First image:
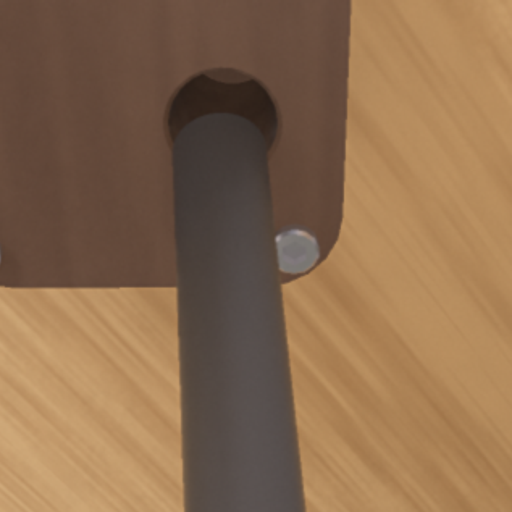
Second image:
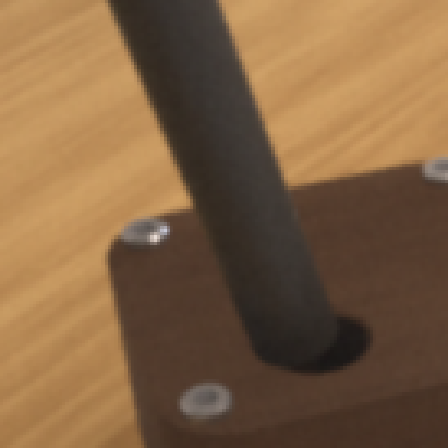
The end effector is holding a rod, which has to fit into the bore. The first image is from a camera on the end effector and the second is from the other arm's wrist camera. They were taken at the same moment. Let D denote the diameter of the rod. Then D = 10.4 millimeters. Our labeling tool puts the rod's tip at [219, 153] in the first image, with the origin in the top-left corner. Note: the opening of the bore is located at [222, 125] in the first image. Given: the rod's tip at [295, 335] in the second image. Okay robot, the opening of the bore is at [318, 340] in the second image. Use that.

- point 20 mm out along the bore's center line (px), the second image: [302, 198]
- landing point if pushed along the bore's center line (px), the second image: [296, 344]
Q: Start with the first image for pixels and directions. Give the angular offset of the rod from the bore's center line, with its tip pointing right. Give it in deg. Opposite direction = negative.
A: -6
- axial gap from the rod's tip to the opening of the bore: 1.3 mm
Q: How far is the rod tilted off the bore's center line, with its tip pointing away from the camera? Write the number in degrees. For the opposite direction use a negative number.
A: -11
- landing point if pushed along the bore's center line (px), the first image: [219, 148]
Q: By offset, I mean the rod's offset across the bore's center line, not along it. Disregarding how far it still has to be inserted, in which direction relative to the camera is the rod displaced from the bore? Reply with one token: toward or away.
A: away
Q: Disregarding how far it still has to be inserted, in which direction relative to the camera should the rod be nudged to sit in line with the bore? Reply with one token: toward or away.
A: toward
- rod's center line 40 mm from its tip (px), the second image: [189, 67]
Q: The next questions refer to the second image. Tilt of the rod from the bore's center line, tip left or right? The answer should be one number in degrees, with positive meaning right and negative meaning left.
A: 10
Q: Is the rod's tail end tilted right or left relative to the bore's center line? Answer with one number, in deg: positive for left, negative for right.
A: 10
